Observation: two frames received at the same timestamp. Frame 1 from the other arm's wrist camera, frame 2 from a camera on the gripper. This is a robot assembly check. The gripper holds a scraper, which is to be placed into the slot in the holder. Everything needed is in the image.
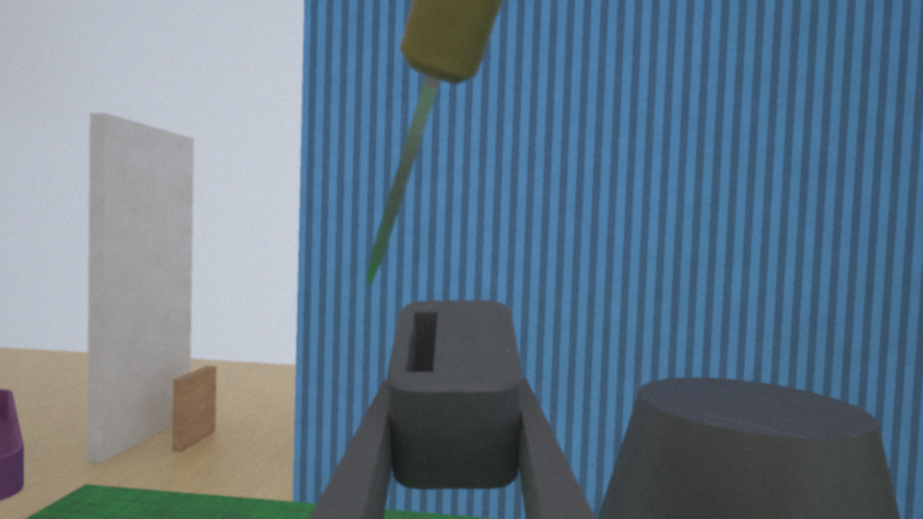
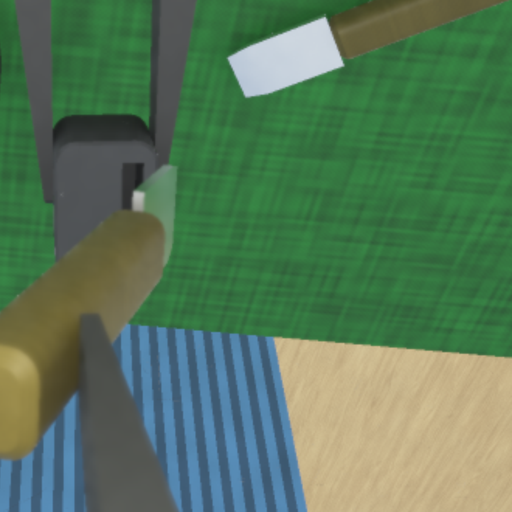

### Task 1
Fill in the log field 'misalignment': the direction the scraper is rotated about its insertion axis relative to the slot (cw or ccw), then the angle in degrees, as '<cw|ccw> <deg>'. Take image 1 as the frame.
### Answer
cw 2

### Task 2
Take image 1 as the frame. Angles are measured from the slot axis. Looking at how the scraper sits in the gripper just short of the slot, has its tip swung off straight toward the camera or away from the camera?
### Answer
Its tip has swung 11° away from the camera.

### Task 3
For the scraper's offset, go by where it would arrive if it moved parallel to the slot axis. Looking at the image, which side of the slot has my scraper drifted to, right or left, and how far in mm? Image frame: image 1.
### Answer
Left, 8.1 mm

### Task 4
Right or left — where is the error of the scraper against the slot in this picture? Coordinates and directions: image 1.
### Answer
Left

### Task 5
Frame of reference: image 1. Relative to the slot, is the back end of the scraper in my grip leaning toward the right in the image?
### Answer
Yes

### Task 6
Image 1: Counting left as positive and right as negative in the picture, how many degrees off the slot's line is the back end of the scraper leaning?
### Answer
-18°

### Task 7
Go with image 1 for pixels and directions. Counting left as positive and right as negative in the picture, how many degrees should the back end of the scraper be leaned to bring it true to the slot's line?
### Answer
18°

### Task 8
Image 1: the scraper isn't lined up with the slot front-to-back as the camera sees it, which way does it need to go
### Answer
back, away from the camera

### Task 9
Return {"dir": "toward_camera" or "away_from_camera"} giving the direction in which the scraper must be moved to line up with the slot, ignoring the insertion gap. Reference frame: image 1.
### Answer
{"dir": "away_from_camera"}
